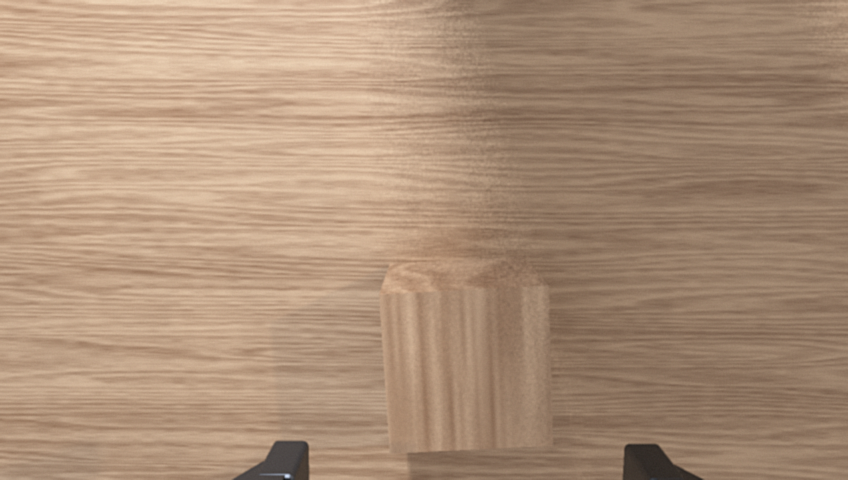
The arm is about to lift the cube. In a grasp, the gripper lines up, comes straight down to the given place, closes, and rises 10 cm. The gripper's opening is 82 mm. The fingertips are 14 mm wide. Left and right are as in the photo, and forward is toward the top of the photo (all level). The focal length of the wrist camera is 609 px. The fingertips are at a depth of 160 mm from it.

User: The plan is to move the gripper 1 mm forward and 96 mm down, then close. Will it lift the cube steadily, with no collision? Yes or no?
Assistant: Yes

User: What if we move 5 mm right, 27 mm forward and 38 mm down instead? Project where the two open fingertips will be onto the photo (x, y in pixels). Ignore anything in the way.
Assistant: (347, 329) and (605, 331)

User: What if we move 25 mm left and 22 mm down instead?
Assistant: (241, 432) and (516, 434)

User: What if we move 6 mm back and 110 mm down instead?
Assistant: (358, 354) and (543, 356)

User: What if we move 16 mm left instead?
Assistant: (249, 469) and (560, 472)

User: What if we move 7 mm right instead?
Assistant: (334, 470) and (647, 473)

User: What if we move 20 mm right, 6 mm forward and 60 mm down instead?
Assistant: (398, 367) and (628, 369)
